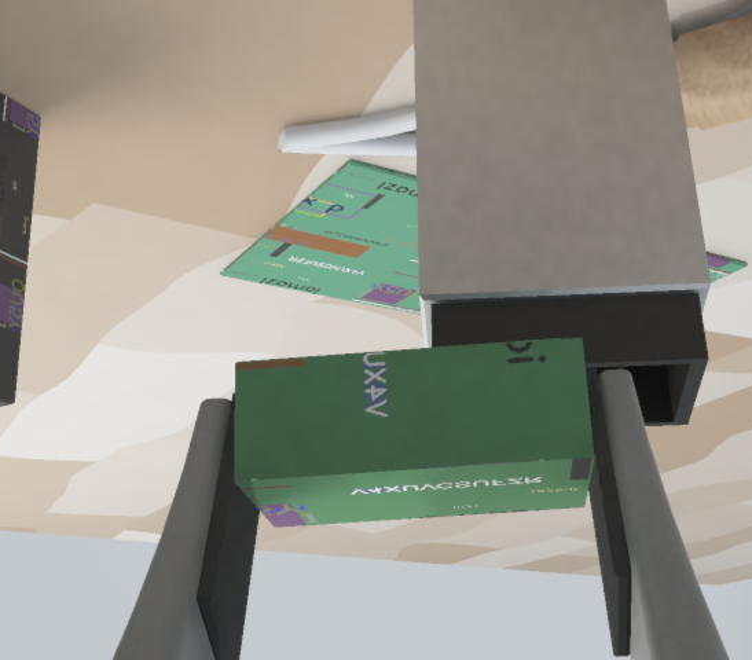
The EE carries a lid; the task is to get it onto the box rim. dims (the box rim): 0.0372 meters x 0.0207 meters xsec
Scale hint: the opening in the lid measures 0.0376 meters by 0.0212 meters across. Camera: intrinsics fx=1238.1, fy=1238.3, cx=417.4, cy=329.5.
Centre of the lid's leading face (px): (415, 382)
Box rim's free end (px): (566, 398)
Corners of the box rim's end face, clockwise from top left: (432, 369), (708, 358), (687, 424), (438, 434)
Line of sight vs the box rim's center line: 64 degrees
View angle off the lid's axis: 71 degrees
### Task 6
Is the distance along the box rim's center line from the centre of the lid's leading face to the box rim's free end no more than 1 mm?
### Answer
No
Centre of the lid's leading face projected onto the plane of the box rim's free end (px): (414, 339)
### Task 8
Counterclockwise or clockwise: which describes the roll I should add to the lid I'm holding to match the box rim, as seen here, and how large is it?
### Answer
Clockwise, 2°.
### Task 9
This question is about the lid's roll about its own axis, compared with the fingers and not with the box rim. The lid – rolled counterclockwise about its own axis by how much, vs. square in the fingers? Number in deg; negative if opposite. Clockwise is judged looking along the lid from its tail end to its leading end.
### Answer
0
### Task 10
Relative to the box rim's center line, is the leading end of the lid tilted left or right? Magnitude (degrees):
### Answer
1 degree left
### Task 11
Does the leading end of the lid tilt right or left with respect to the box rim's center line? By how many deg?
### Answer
1 degree left
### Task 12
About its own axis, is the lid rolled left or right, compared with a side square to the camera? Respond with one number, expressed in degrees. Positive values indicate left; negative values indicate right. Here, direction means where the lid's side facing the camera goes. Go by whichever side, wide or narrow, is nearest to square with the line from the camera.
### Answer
4
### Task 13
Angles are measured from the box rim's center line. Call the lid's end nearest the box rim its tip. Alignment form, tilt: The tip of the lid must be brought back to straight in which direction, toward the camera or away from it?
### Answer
The tip must be brought back 8° away from the camera.
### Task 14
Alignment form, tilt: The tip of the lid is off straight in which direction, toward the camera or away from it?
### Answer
The tip is off straight by 8° toward the camera.
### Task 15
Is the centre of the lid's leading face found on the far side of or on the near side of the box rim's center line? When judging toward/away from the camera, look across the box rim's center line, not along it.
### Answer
Near side
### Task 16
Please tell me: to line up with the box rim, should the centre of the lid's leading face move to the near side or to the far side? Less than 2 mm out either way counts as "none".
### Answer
Far side
